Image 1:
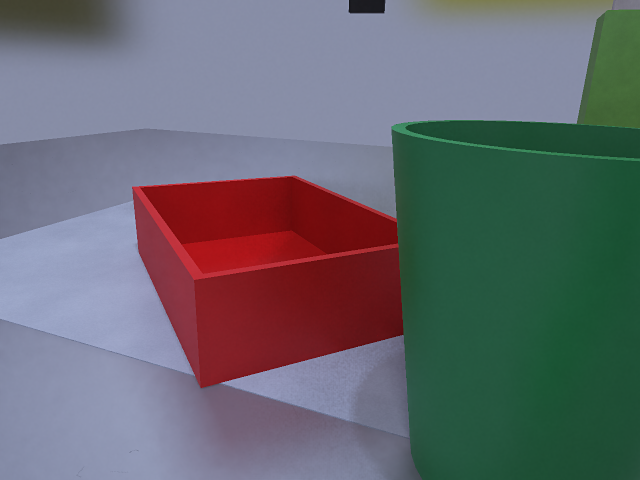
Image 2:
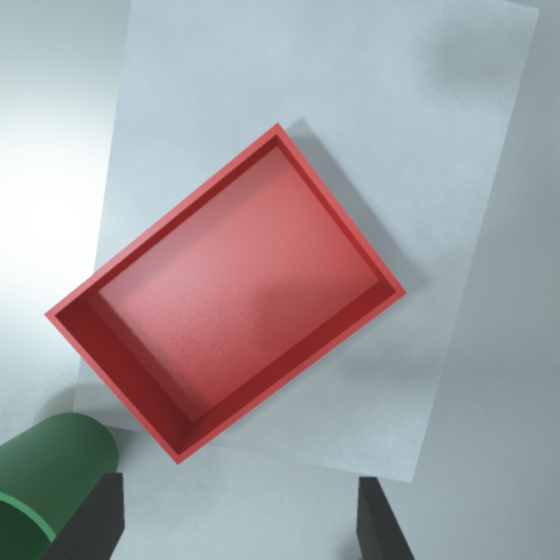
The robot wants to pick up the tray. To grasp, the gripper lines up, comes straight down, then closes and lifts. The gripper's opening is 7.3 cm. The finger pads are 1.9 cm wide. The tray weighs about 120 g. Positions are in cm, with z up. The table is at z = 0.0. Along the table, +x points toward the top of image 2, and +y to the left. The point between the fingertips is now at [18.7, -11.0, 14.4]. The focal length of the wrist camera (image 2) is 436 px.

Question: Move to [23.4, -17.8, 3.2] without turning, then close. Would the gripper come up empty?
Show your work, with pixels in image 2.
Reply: Open fingertips: [315, 290] and [447, 292]
Their height above the table: 3.2 cm
Way in: clear.
The fingers overlap it by 1.1 cm from their tips.
Width at the pads: 1.8 cm
Once gripped, the pads press on it about 20° from head-on.
Weight: about 120 g
Center of mass: [230, 294], 8.8 cm horizontally from the middle of where it's gripped
The pads can hold that.
Answer: No

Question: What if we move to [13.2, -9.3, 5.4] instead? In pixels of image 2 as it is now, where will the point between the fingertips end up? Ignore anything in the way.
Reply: [224, 486]

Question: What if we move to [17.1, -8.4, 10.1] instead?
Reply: [187, 470]
